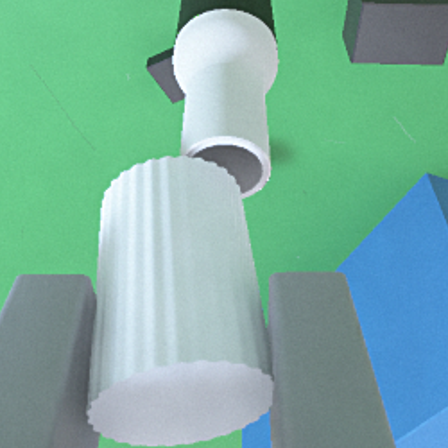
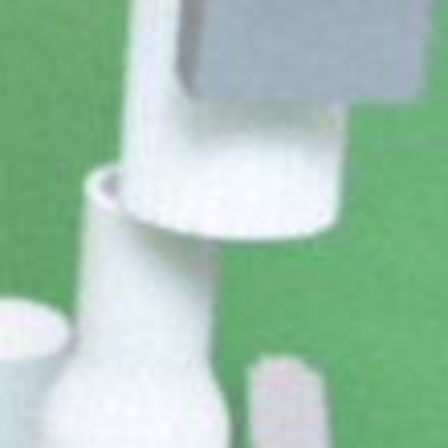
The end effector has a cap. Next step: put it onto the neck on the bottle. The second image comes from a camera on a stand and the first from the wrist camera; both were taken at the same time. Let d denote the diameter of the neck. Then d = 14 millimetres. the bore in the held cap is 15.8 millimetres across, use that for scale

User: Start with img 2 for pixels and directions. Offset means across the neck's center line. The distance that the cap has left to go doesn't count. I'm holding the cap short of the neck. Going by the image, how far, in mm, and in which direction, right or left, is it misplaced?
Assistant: 7 mm, right
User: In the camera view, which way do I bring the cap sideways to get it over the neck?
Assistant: To the left
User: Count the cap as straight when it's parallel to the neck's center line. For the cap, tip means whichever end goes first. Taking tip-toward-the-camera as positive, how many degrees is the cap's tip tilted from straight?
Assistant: 8 degrees
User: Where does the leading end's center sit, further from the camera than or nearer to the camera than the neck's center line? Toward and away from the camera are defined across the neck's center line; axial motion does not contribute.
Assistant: Nearer
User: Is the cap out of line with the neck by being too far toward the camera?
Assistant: Yes
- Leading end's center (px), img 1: [172, 204]
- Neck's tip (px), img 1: [224, 171]
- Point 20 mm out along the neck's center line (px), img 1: [223, 298]
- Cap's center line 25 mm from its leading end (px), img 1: [183, 380]
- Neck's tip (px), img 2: [155, 188]
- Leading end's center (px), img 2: [226, 205]
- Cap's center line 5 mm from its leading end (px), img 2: [231, 155]
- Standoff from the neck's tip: 2 mm
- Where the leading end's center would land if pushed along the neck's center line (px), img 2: [225, 220]
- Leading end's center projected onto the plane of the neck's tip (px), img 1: [173, 195]
